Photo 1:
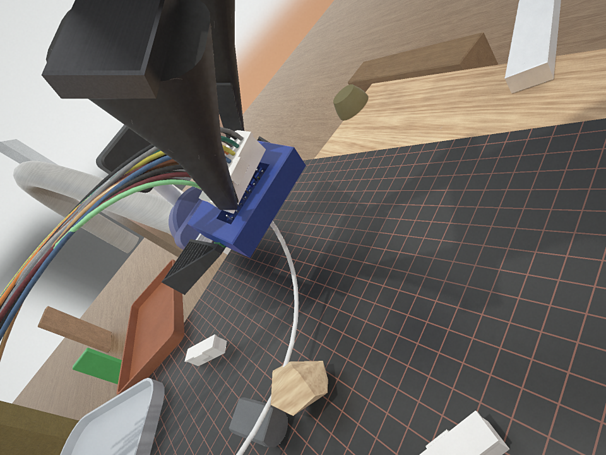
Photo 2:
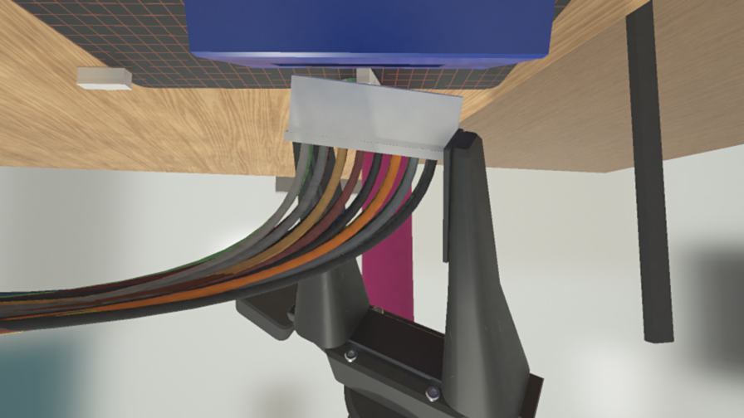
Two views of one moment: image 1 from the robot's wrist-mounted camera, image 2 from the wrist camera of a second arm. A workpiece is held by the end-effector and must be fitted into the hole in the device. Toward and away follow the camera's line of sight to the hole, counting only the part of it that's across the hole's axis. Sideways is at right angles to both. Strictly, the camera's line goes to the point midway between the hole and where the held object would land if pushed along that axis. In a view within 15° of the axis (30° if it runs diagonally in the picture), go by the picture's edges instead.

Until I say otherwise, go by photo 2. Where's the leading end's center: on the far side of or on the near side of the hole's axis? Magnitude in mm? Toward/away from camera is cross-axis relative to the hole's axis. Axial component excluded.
near side, 0.2 mm
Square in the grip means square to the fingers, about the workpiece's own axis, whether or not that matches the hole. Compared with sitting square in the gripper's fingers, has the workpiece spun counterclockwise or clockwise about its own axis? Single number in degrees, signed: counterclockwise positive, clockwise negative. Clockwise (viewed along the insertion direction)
-27
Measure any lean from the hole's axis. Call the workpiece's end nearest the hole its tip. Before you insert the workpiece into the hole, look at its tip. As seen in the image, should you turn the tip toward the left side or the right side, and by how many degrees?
The left side, 7 degrees
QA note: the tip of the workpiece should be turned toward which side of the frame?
Left
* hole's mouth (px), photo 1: (243, 191)
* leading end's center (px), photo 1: (242, 179)
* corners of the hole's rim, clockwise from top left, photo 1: (254, 160), (269, 164), (230, 224), (216, 218)
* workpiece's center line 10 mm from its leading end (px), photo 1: (230, 169)
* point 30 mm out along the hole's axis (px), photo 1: (206, 153)
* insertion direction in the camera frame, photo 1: [0.41, 0.48, 0.78]
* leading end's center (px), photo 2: (378, 85)
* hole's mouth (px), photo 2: (358, 65)
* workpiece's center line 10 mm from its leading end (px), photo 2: (372, 130)
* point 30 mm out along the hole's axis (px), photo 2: (359, 196)
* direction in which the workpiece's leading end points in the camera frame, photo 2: [0.13, -0.95, -0.28]
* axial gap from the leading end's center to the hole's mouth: 4.2 mm
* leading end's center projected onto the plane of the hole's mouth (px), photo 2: (378, 65)
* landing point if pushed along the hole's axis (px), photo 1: (247, 184)
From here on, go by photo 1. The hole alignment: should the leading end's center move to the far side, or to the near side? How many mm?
near side, 1.7 mm
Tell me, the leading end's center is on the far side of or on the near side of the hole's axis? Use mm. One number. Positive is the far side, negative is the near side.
1.7
